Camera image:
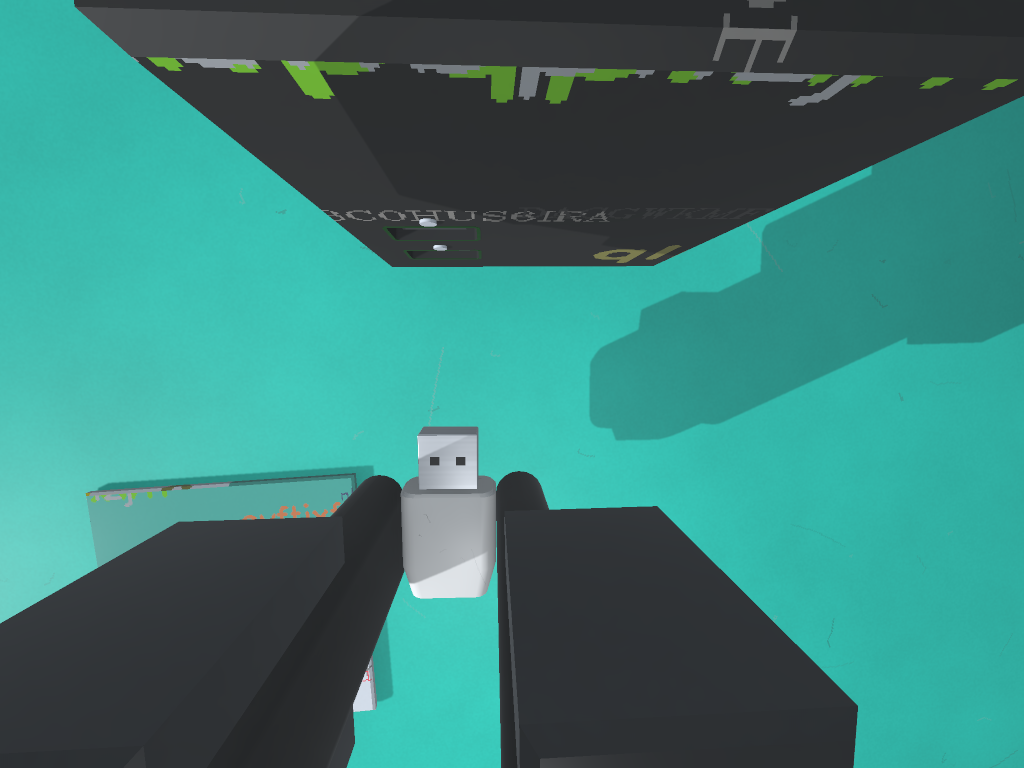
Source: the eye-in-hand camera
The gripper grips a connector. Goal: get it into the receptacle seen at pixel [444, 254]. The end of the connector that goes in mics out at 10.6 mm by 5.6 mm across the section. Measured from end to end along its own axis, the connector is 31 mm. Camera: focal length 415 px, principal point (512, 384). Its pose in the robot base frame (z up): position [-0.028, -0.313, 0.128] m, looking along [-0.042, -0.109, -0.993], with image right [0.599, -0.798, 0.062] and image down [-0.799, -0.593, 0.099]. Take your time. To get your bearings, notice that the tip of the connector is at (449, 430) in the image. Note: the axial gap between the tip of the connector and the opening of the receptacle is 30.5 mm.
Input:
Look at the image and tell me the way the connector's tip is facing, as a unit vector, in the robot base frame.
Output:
[0.80, 0.59, 0.06]

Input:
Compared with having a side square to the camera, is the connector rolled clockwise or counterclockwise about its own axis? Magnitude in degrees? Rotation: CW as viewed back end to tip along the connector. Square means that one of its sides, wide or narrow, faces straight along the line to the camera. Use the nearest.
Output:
6 degrees counterclockwise

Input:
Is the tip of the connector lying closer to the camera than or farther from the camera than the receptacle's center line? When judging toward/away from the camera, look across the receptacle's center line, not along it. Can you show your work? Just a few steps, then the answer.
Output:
Tip at (449, 430), receptacle at (444, 254)
Gap along the axis ≈ 30.5 mm
Pushed straight in, it lands at (443, 260)
Its miss has a component of 6.1 px farther from the camera
Scale that way ≈ 1.18 px/mm
Offset = 6.1 / 1.18 = 5.2 mm
Answer: farther

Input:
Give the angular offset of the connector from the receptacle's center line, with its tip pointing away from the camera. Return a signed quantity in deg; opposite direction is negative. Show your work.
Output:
Tip at (449, 430)
30 mm back along its center line: (451, 579)
If it were straight, that would be at (453, 584)
The difference has a component of 5.0 px farther from the camera
At about 2.92 px/mm, that's 5.0 / 2.92 = 1.7 mm
Its back end leans asin(1.7 / 30) = 3° that way, so its tip points closer to the camera
Answer: -3

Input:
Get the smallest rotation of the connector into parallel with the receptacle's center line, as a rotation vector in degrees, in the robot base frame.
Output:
[-2, 3, 1]

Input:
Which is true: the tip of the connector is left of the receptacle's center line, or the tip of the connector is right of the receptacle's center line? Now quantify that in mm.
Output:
0.1 mm left

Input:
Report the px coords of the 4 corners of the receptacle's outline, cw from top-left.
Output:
(405, 250), (478, 250), (479, 258), (412, 258)

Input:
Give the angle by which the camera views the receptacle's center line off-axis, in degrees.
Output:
78

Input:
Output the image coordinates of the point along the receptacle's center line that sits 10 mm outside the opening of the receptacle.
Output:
(446, 315)
